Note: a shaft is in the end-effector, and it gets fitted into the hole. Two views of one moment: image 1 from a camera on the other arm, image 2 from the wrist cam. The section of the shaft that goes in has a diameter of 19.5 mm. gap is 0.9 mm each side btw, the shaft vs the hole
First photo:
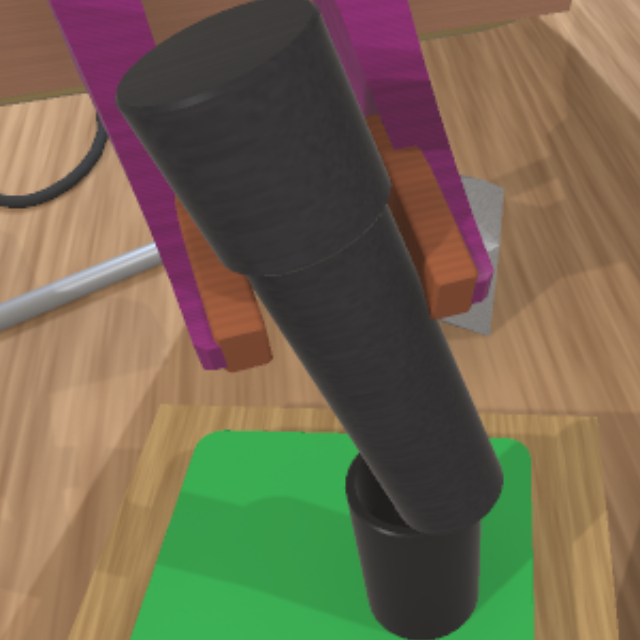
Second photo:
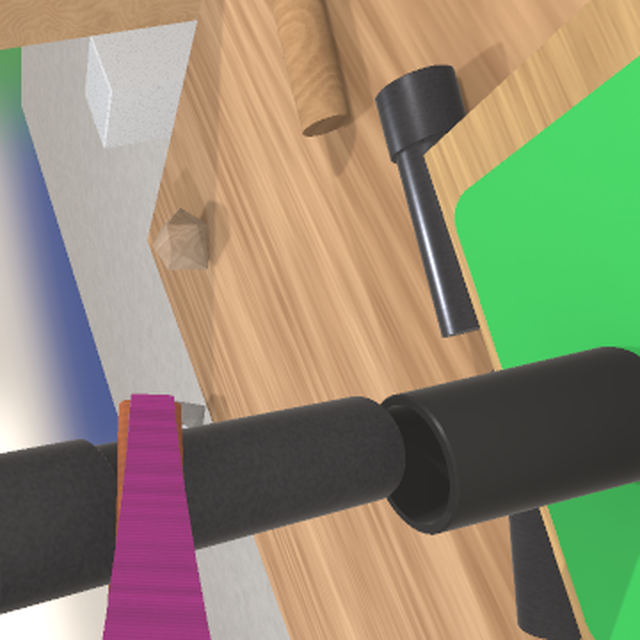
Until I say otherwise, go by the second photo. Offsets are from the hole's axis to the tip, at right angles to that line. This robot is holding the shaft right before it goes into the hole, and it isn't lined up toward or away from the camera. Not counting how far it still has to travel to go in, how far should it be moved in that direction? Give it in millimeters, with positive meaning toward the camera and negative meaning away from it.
+6.9 mm

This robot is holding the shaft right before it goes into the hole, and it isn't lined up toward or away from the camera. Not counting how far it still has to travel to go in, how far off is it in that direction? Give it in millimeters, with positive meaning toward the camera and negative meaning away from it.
-6.9 mm

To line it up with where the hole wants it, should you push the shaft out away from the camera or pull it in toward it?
Pull in

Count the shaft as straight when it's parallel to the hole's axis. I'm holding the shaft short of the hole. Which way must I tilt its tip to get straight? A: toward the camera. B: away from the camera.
A

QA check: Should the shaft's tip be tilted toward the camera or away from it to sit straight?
The tip should be tilted 17° toward the camera.

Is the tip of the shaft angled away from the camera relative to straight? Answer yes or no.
yes

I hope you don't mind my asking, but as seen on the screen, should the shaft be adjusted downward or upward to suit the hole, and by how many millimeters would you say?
Downward, 4.7 mm
